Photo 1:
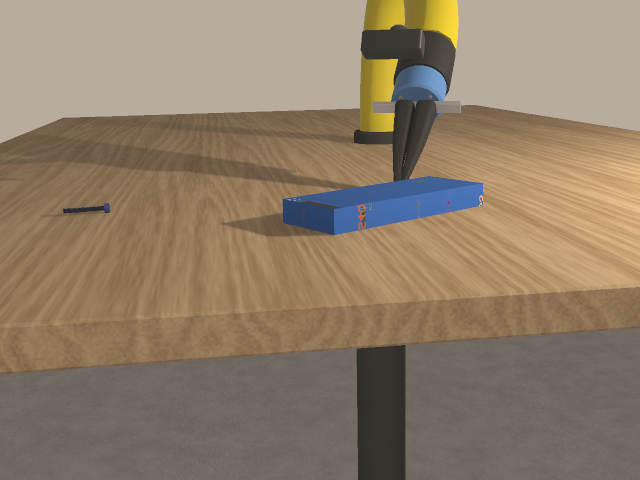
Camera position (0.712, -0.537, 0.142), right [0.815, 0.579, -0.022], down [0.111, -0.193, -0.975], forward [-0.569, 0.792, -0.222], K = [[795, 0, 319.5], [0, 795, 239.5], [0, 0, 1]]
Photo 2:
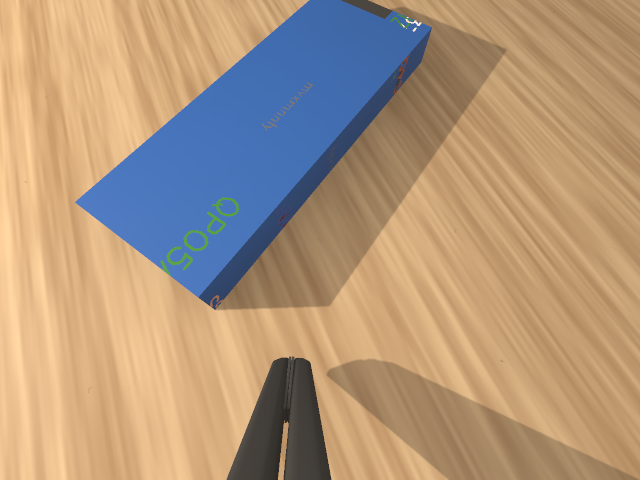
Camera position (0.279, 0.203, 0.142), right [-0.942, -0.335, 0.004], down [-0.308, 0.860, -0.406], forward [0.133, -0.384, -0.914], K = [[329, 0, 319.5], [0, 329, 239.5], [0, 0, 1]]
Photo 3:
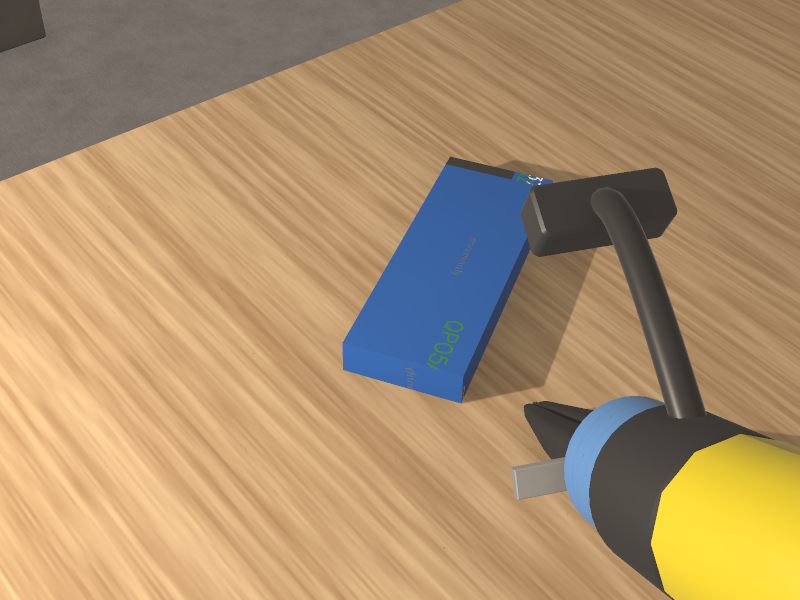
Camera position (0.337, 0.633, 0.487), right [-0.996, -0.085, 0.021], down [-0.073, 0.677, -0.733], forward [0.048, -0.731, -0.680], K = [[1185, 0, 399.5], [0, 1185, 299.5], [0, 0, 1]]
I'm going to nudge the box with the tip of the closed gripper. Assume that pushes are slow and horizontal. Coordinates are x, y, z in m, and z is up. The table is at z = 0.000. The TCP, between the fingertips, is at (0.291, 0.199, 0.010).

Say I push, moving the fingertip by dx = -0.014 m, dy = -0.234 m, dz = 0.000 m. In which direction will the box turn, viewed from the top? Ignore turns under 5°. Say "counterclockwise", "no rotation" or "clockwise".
no rotation

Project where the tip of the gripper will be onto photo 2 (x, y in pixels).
(446, 5)

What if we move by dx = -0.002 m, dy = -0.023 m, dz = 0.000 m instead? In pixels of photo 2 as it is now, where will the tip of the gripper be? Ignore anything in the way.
(318, 308)

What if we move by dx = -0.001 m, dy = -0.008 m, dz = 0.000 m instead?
(302, 344)
